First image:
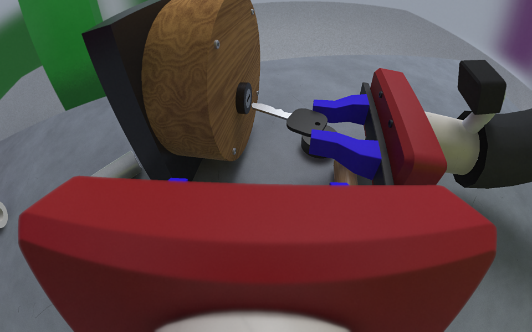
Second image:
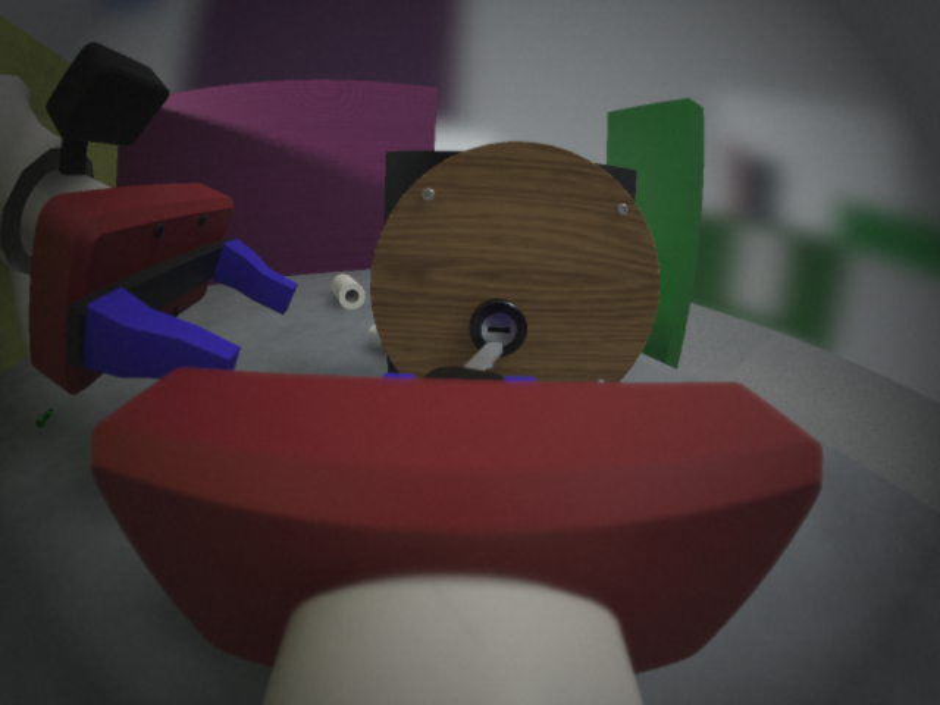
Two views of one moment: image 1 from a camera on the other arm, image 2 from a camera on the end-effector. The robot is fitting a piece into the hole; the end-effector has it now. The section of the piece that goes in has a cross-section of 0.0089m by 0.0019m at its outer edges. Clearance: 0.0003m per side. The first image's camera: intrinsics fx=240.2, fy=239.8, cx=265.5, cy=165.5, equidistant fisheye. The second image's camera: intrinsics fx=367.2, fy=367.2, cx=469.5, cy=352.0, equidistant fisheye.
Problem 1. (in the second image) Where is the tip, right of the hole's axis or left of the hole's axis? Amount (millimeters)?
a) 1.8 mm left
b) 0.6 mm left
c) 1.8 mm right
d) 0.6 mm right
a
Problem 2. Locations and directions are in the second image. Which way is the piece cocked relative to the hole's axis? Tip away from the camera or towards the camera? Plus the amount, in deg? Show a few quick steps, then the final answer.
Tip at (499, 344)
30 mm back along its center line: (476, 369)
If it were straight, that would be at (507, 372)
The difference has a component of 9.2 px towards the camera
At about 2.66 px/mm, that's 9.2 / 2.66 = 3.5 mm
Its back end leans asin(3.5 / 30) = 7° that way, so its tip points away from the camera
Answer: Away, 7 degrees
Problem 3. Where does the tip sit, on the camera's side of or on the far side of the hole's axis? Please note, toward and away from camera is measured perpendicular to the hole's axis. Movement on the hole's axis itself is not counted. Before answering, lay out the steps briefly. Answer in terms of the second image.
The second image: tip at (499, 344), hole at (498, 330)
The first image: tip at (252, 104), hole at (248, 98)
Let g be the gap along the axis, d the offset away from the second image's camera, and s the offset to the right in the second image
s ≈ -1.8 mm
In the second image it looks 5.8 mm out along the axis: 0.3 g + 0.95 d + 0.02 s = 5.8
In the first image it looks 3.5 mm out along the axis: 0.97 g + 0.19 d + 0.15 s = 3.5
Solving: g = 2.9 mm, d = 5.2 mm
Answer: Far side
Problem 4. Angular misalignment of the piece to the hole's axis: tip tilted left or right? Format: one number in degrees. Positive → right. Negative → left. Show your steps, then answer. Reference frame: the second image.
Tip at (499, 344)
30 mm back along its center line: (476, 369)
If it were straight, that would be at (507, 372)
The difference has a component of 28.0 px left
At about 2.89 px/mm, that's 28.0 / 2.89 = 9.7 mm
Its back end leans asin(9.7 / 30) = 19° that way, so its tip points right
Answer: 19
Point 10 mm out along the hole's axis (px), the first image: (261, 99)
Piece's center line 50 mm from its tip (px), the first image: (312, 123)
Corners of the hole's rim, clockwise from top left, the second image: (487, 326), (510, 327), (509, 333), (487, 332)
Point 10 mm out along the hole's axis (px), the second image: (501, 337)
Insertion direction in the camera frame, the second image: [-0.02, -0.34, 0.94]
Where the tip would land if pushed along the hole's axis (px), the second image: (498, 342)
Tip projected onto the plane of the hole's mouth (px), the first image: (248, 104)
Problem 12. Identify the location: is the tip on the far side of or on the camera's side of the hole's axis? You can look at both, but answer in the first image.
Far side
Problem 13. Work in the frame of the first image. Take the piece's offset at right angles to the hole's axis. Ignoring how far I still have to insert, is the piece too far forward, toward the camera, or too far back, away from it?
It's too far back.
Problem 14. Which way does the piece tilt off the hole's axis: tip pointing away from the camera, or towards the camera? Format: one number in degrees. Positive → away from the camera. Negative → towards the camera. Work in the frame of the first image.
17
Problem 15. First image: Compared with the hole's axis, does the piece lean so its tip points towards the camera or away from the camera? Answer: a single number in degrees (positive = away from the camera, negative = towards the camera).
17
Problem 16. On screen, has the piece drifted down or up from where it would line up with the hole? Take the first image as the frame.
Down
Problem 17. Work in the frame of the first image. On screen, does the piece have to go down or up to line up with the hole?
Up
